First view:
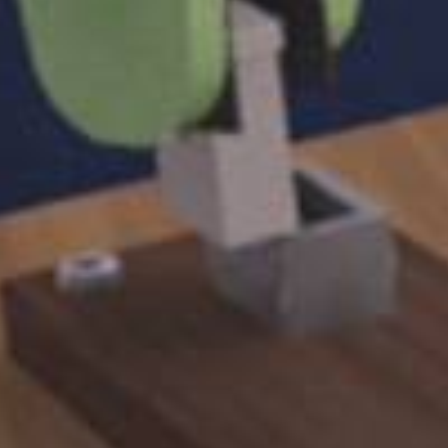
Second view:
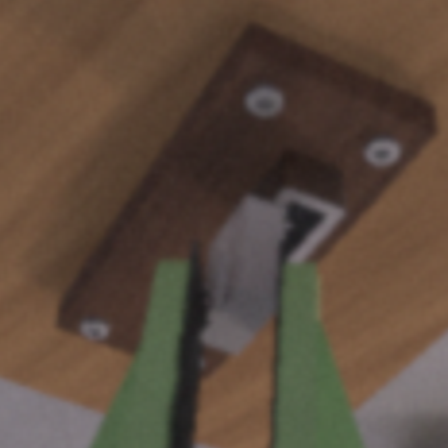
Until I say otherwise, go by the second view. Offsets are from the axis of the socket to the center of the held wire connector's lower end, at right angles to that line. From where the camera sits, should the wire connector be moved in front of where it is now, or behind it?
behind

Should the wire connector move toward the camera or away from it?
away

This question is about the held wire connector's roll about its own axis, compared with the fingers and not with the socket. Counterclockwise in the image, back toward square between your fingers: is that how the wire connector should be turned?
Yes

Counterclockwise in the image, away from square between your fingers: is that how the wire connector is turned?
No

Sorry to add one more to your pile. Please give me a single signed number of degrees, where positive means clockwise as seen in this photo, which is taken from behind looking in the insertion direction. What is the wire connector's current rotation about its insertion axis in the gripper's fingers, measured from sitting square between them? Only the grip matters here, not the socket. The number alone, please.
29

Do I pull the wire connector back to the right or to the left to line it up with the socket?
right
